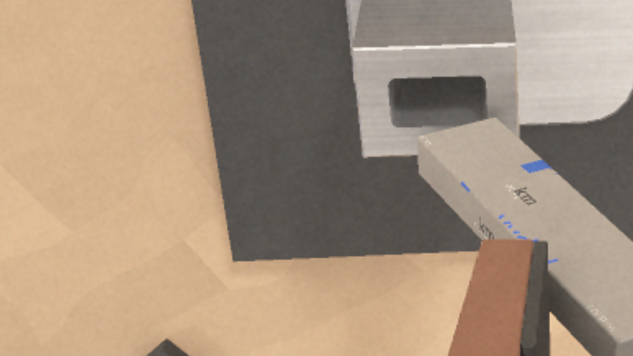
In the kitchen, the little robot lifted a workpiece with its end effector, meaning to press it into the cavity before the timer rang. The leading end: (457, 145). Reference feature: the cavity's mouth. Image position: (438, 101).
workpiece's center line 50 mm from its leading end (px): (596, 281)
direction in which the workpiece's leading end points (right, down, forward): [-0.52, -0.52, 0.67]
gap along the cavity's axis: 5 mm
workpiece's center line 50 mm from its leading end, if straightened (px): (457, 273)
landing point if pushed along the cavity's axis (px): (457, 134)
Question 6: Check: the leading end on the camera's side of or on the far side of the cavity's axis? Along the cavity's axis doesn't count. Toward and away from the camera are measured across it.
far side
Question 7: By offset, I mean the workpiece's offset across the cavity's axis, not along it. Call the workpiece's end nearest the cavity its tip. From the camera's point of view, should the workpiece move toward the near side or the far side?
Toward the near side.
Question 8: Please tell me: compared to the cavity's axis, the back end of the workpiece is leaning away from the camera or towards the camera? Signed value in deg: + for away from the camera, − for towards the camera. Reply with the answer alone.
+5
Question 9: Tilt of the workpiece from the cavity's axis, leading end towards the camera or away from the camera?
towards
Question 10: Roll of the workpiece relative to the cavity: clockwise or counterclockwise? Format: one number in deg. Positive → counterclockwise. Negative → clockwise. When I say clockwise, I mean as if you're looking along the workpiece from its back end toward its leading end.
0
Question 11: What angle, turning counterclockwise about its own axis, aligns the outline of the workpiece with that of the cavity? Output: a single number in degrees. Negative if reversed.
0
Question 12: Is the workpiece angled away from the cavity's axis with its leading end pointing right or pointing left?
left
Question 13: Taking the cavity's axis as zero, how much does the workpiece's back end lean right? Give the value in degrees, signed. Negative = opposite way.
+26
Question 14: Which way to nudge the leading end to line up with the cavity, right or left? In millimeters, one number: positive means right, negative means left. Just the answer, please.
-4
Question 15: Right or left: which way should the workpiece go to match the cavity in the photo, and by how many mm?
Left, 4 mm
